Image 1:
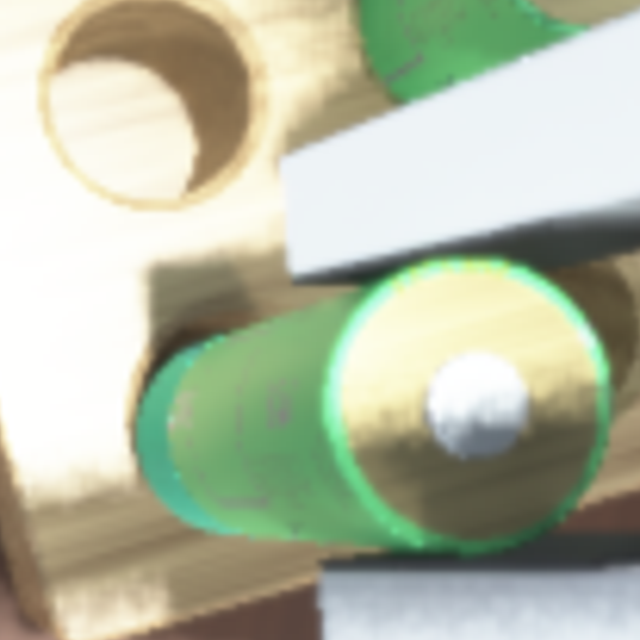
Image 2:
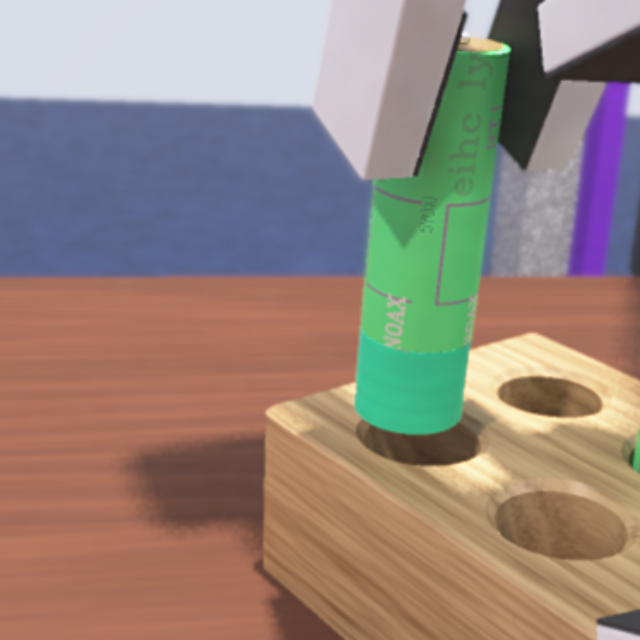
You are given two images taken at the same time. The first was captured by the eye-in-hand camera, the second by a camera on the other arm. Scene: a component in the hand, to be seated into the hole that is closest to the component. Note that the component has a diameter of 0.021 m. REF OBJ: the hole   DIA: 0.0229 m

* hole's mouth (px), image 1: (241, 412)
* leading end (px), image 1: (231, 436)
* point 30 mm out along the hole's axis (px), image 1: (312, 405)
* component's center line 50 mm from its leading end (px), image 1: (380, 417)
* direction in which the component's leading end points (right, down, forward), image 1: [-0.12, 0.05, 0.99]
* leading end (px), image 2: (407, 409)
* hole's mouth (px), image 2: (423, 433)
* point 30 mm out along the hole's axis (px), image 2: (435, 288)
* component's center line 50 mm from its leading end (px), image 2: (435, 156)
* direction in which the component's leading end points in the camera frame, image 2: [-0.09, 0.92, 0.39]
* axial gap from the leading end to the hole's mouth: 4.5 mm
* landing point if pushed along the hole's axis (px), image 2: (406, 430)
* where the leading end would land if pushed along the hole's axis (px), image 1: (222, 436)
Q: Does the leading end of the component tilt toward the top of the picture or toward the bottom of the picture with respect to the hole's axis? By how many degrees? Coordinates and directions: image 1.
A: down, 1 degree
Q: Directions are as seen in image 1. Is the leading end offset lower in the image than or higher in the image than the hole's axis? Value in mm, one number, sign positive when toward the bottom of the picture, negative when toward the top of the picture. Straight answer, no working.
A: 2.7
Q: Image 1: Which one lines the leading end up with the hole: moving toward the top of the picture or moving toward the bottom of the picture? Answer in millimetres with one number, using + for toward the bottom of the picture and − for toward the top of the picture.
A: -2.7
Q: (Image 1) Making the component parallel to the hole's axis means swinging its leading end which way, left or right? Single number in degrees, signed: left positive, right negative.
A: -1
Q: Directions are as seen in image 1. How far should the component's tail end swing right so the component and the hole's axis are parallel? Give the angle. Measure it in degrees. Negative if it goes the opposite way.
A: -1
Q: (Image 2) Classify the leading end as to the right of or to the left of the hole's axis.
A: left
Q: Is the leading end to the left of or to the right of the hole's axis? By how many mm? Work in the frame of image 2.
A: left, 3.4 mm
